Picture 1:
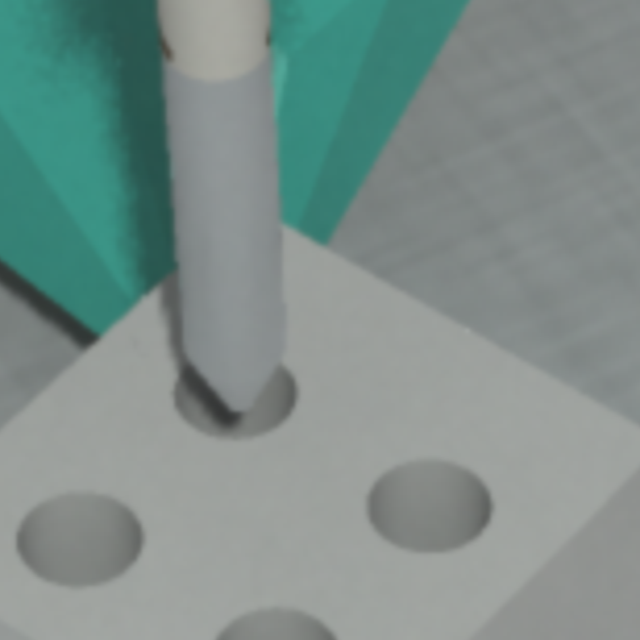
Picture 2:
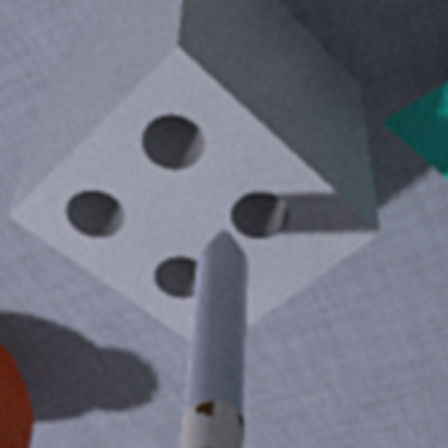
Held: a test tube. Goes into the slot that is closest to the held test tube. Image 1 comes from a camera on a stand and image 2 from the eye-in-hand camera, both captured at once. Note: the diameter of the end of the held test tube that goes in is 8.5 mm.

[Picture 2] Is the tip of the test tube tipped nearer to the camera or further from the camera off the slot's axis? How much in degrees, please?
Further, 2°

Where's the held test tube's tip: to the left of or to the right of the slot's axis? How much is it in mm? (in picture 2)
Left, 6 mm

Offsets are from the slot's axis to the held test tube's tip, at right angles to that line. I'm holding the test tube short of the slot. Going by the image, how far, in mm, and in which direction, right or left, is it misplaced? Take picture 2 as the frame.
6 mm, left
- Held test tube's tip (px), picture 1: [239, 402]
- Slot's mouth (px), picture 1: [235, 393]
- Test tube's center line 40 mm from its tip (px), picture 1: [217, 68]
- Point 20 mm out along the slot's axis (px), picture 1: [231, 230]
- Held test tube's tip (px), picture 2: [224, 234]
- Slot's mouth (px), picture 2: [259, 215]
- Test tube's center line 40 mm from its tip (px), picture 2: [214, 404]
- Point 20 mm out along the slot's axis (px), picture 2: [260, 291]
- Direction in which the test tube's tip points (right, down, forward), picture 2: [0.02, -0.74, 0.67]
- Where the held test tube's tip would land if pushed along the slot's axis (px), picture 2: [225, 214]
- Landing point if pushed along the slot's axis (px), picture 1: [240, 448]
